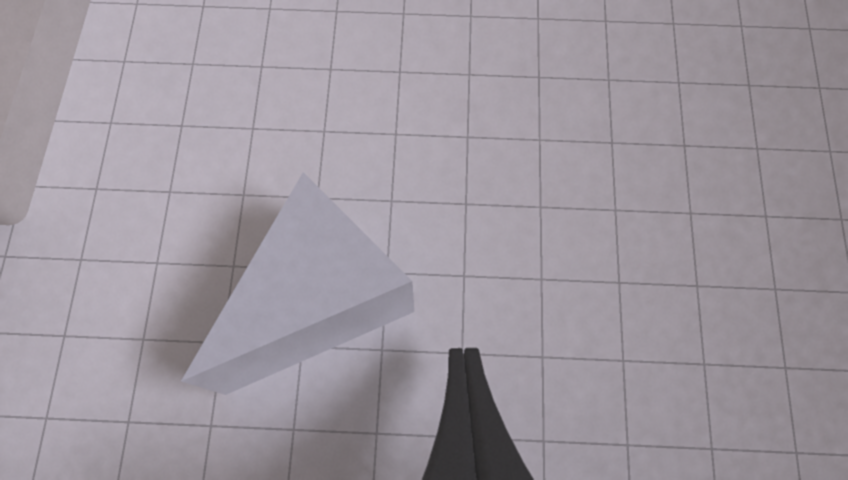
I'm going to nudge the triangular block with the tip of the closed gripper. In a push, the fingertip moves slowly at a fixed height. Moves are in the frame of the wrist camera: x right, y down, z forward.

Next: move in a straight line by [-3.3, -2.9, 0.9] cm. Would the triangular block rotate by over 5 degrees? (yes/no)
yes
